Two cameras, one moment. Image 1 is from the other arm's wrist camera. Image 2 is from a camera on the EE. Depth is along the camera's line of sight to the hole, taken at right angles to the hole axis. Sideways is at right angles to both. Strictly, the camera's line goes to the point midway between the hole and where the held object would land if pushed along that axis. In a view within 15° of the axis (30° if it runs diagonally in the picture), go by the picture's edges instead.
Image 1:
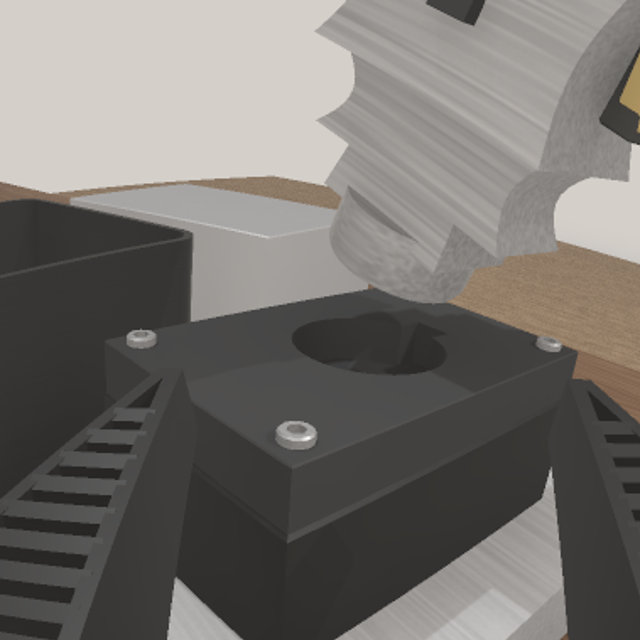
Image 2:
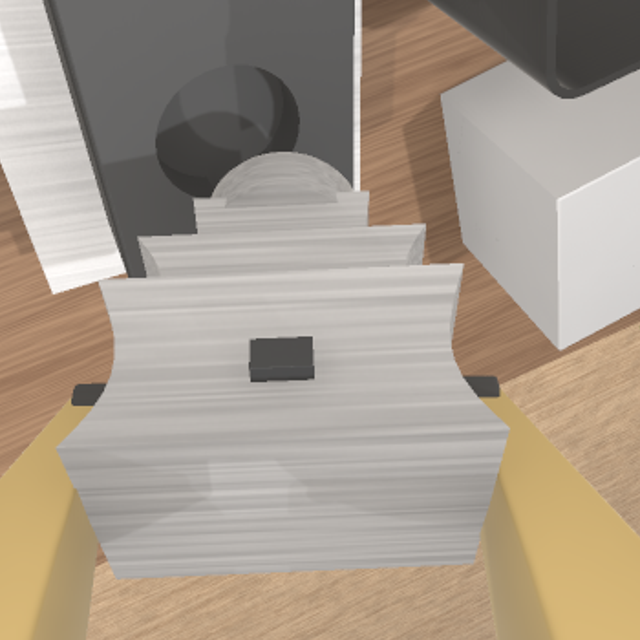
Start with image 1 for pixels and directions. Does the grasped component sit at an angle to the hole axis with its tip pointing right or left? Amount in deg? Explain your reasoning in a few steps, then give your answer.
Tip at (395, 261)
50 mm back along its center line: (496, 52)
If it were straight, that would be at (427, 32)
The difference has a component of 67.8 px right
At about 5.1 px/mm, that's 67.8 / 5.1 = 13.3 mm
Its tail end leans asin(13.3 / 50) = 15° that way, so its tip points left
So: Left, 15 degrees
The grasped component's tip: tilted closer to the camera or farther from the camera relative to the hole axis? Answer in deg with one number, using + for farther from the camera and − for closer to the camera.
14
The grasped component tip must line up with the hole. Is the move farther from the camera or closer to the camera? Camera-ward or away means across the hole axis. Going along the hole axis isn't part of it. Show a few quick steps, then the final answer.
Image 1: tip at (395, 261), hole at (369, 343)
Image 2: tip at (283, 212), hole at (229, 136)
Let g be the gap along the axis, d the offset away from image 1's camera, and s the offset to the right in image 1
s ≈ 3.1 mm
In image 1 it looks 18.6 mm out along the axis: 0.94 g + 0.34 d = 18.6
In image 2 it looks 19.3 mm out along the axis: 0.57 g + 0.78 d + 0.26 s = 19.3
Solving: g = 15.2 mm, d = 12.6 mm
So: Closer
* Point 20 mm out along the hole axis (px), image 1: (381, 249)
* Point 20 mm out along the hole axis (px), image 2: (261, 186)
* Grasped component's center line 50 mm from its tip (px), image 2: (287, 398)
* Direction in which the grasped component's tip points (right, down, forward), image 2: [-0.03, -0.69, 0.72]
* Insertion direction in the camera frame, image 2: [-0.38, -0.63, 0.67]
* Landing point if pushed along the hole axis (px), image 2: (259, 174)
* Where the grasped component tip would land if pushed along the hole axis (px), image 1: (386, 326)
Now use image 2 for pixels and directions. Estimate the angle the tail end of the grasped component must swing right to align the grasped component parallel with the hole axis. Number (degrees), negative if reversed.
19
